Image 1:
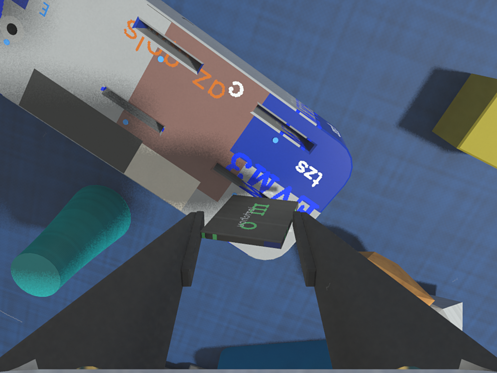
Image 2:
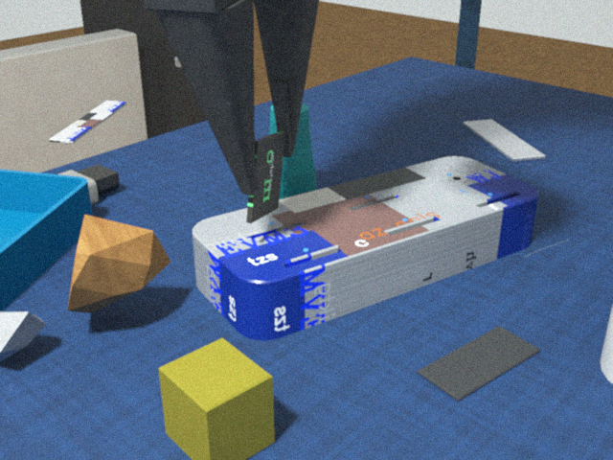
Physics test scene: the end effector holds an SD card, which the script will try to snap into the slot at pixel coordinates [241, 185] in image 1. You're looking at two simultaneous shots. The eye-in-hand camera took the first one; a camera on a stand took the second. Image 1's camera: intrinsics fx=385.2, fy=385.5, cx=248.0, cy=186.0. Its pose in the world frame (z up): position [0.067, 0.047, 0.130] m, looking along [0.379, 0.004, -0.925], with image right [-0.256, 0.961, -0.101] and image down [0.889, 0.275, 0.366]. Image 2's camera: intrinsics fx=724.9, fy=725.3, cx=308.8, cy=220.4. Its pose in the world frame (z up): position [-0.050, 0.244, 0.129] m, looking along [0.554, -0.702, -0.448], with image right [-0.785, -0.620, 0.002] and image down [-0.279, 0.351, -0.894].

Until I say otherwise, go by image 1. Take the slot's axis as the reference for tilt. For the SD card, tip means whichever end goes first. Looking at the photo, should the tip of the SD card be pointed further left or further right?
It should be pointed further left.
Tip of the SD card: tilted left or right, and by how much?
Right by 10.0°
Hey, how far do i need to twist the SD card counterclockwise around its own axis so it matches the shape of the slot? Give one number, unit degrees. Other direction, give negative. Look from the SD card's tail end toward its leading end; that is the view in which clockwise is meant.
-34.4
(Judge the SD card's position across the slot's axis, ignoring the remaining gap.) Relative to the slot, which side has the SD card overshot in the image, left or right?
Right
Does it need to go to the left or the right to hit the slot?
left
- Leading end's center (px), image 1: (265, 200)
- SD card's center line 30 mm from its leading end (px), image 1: (241, 237)
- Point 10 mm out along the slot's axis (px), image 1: (238, 195)
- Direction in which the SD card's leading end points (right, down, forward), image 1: [0.27, -0.32, 0.91]
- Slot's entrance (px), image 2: (277, 228)
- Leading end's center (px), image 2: (262, 215)
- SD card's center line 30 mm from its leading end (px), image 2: (269, 140)
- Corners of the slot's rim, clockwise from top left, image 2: (248, 234), (301, 219), (305, 222), (252, 237)
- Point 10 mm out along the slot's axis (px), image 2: (277, 206)
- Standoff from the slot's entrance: 10 mm
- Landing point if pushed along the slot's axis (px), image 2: (263, 237)
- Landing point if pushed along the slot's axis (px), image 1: (266, 190)
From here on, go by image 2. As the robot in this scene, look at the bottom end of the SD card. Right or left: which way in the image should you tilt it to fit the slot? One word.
right
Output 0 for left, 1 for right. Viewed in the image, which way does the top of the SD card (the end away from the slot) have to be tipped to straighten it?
0
